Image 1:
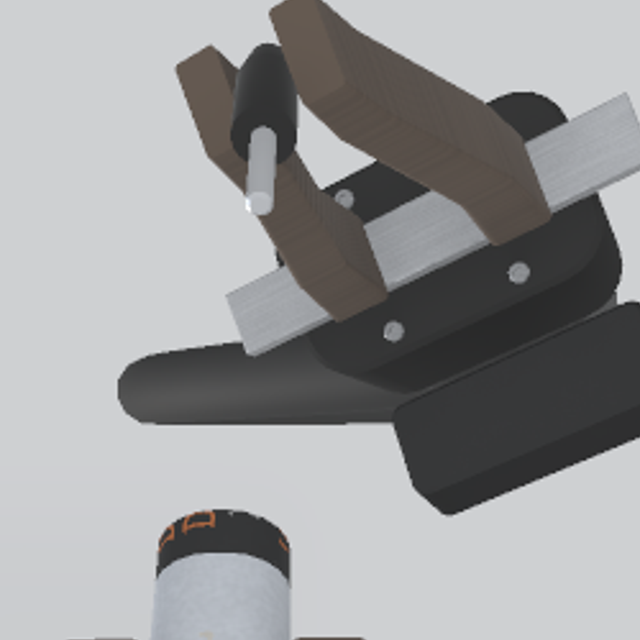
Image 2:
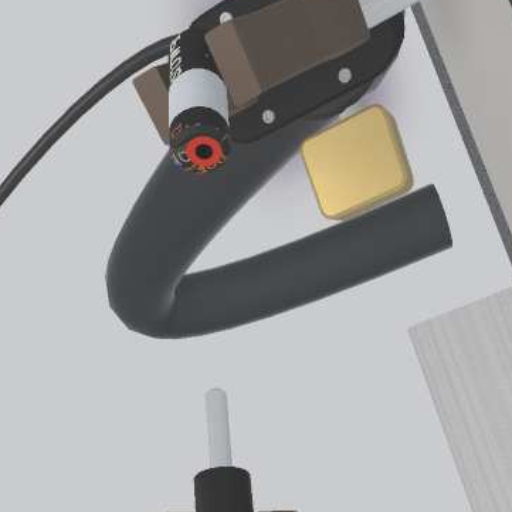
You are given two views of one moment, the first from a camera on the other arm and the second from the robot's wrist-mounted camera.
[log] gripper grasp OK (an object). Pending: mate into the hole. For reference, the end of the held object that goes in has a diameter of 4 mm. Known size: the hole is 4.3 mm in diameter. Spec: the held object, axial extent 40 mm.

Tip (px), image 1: x=259, y=206
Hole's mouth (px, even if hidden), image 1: x=235, y=543
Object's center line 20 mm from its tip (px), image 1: x=264, y=129
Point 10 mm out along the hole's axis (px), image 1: x=237, y=477
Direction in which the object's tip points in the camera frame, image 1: [-0.02, 0.80, -0.60]
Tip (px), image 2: x=215, y=391
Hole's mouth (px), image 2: x=204, y=151
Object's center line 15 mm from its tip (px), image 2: x=221, y=462
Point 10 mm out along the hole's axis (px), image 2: x=205, y=183
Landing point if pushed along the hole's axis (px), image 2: x=205, y=143
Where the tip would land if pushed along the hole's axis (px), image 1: x=250, y=553

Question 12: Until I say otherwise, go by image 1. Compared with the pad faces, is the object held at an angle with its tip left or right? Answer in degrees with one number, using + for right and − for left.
-5

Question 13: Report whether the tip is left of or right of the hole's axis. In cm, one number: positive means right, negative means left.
0.17

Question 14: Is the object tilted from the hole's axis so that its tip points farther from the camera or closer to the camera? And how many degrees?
1° farther

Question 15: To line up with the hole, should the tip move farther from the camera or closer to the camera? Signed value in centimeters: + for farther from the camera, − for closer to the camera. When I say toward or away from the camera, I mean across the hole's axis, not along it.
-0.16

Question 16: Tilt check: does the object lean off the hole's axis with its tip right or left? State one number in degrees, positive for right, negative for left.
-1
